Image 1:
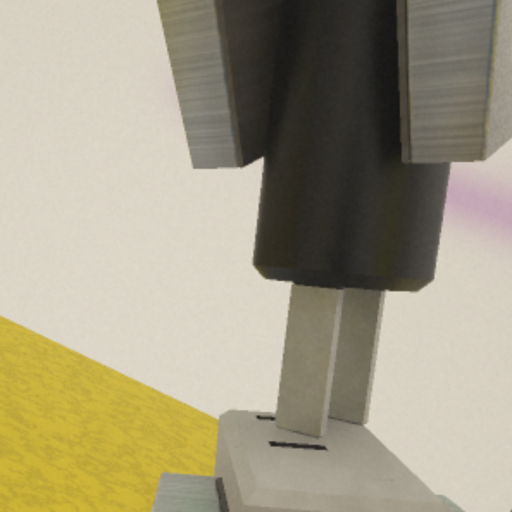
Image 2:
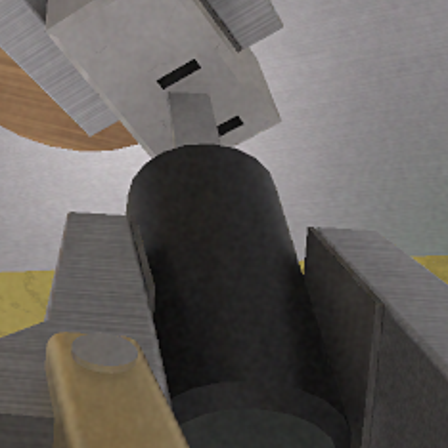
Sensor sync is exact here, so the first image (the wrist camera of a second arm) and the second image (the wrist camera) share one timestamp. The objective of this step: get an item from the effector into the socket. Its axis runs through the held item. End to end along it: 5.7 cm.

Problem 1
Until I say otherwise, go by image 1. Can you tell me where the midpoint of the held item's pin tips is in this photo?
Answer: x=322, y=426
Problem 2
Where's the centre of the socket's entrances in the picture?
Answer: x=288, y=431
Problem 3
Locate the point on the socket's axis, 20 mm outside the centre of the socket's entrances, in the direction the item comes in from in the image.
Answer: x=304, y=278
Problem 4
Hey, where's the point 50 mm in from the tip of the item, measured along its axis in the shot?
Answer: x=373, y=34
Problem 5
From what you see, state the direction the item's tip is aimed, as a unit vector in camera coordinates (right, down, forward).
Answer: [-0.09, 0.99, 0.14]
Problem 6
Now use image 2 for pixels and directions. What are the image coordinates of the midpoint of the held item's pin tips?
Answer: x=182, y=128
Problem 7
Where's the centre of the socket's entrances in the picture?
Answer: x=200, y=102
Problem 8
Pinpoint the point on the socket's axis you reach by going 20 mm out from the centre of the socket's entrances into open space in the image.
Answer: x=220, y=182
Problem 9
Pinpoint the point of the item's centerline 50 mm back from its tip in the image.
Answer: x=230, y=411
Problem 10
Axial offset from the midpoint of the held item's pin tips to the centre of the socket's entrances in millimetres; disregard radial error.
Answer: 0.4 mm
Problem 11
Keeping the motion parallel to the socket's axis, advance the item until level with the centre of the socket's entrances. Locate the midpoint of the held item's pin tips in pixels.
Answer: x=182, y=126
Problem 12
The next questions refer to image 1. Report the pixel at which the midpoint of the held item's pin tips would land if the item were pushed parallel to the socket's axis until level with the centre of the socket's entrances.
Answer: x=321, y=429
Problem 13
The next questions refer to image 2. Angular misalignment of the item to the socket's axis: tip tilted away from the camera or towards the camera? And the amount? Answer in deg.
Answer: towards, 2 degrees
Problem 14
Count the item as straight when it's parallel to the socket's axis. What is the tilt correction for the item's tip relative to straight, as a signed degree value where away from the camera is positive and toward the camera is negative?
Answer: +2°
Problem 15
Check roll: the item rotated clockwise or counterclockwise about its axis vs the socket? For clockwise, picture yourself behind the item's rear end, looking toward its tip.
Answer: clockwise
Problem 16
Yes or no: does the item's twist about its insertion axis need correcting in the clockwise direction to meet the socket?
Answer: No
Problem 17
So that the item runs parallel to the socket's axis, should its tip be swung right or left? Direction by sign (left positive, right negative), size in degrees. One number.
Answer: 1
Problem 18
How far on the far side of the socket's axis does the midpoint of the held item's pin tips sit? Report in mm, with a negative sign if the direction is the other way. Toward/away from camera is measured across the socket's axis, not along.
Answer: 3.9
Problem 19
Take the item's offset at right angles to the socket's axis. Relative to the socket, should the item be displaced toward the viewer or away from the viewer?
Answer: Toward the viewer
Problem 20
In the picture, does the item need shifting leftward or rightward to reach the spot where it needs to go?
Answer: It needs shifting rightward.
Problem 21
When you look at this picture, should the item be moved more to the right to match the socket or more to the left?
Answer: right
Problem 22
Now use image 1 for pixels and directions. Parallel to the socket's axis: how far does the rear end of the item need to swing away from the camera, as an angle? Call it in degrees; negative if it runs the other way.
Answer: -1
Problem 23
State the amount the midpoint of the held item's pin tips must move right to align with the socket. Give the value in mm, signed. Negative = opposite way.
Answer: -4.1
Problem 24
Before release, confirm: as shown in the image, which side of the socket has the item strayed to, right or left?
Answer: Right
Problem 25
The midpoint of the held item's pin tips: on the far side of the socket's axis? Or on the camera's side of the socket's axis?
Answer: far side
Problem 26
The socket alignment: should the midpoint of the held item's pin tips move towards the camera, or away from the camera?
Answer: towards
